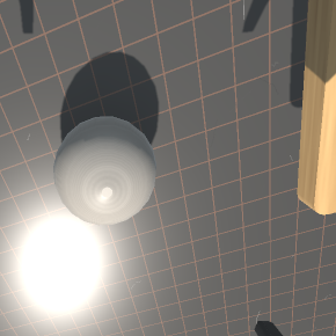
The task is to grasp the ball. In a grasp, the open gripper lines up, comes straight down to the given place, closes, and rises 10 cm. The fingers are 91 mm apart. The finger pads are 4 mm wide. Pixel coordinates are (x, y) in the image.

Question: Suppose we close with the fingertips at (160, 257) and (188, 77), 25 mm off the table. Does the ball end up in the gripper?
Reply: No
